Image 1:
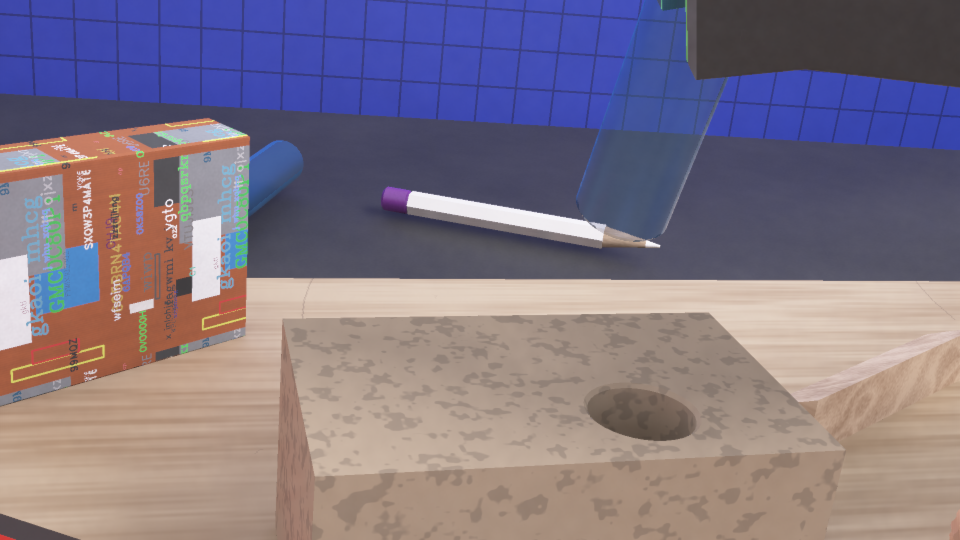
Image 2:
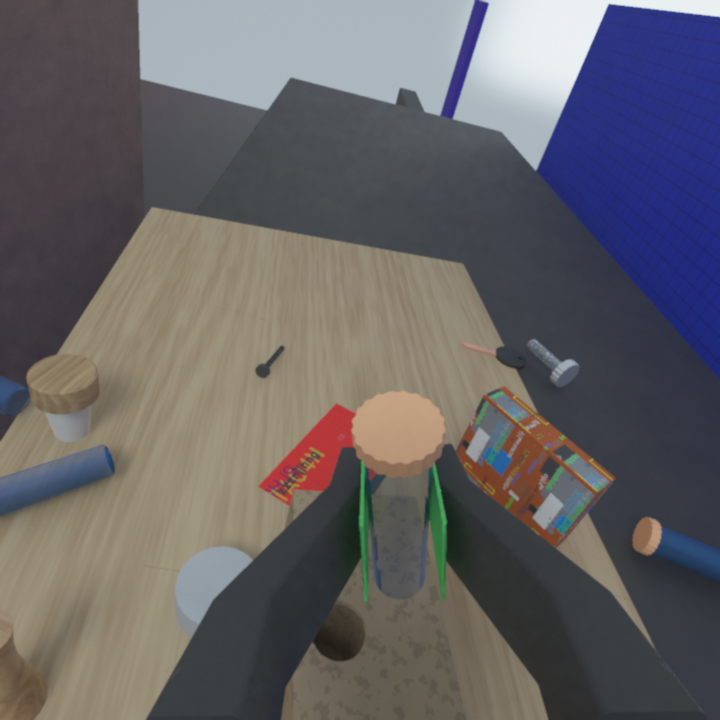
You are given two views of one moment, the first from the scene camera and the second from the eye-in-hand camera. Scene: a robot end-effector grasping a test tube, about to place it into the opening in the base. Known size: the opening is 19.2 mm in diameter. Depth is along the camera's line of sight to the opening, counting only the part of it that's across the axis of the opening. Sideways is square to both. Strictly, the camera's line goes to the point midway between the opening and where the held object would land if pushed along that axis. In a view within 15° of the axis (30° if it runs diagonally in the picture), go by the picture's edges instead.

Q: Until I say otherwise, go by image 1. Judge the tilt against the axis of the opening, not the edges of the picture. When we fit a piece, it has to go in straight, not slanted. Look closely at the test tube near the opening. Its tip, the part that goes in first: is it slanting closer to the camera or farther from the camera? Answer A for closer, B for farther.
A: B

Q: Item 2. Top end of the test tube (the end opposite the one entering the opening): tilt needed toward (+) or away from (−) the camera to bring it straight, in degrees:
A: -14°

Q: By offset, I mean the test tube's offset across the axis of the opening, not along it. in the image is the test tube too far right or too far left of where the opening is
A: too far left

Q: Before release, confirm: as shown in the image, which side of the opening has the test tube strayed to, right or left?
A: Left

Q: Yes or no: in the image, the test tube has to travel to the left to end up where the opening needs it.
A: No

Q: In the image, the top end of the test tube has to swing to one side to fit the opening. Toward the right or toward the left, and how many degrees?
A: Toward the left, 11°

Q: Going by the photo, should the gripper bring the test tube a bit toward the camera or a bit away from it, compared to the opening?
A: A bit toward the camera, 11.1 mm.

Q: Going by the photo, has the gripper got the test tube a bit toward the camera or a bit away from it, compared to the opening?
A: A bit away from the camera, 11.1 mm.

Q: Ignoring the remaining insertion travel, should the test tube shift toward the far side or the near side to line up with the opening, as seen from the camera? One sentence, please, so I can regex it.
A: It should shift toward the near side.
